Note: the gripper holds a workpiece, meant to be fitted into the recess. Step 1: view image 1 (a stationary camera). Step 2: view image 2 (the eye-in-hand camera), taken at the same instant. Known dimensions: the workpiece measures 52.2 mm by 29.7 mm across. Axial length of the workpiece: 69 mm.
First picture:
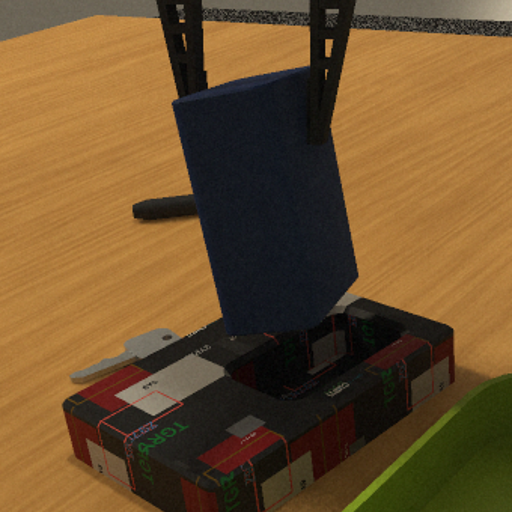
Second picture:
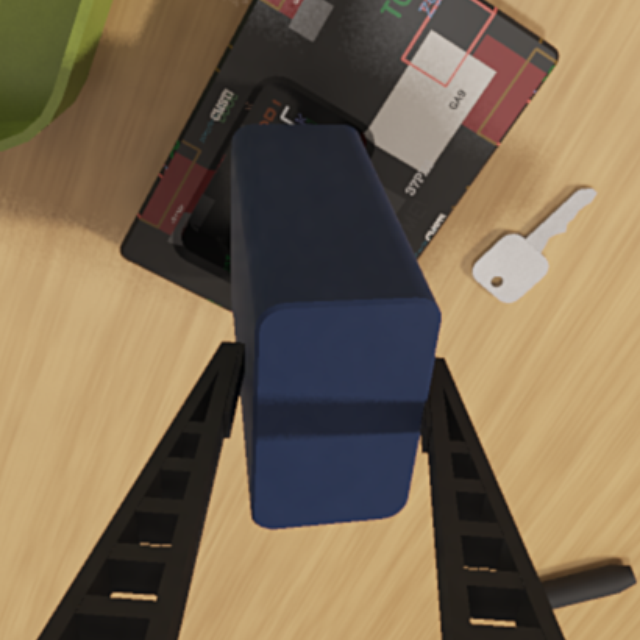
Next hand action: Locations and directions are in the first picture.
Swing the workpiece's back end 5° to the right and 10° nearer to the camera, pivoting on its leading end. Roll it 28° clockwise, as seen from its back end. Shift the workpiece 5.0 mm to the right and 3.6 mm nearer to the camera. Then guide it straight in.
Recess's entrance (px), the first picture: (317, 349)
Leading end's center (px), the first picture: (296, 304)
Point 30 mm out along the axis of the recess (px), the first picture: (308, 262)
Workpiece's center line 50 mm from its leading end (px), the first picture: (262, 145)
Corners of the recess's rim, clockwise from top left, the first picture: (222, 370), (337, 305), (407, 328), (292, 400)
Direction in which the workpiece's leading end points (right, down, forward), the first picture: [0.19, 0.93, 0.32]
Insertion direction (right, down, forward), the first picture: [0.09, 0.87, 0.48]
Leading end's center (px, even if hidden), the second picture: (292, 222)
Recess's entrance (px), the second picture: (271, 194)
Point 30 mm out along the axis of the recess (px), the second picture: (264, 240)
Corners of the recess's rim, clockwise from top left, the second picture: (269, 76), (375, 138), (272, 297), (172, 246)
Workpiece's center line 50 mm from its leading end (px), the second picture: (323, 355)
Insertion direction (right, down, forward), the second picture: [-0.04, -0.42, 0.91]
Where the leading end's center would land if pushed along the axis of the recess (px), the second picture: (293, 201)
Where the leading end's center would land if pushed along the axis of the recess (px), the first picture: (300, 345)
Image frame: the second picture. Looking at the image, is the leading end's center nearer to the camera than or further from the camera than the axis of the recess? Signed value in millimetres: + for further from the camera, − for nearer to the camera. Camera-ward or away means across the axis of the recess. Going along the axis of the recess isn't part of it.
1.4
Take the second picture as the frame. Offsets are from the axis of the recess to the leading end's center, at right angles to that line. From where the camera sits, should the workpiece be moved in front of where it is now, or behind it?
in front
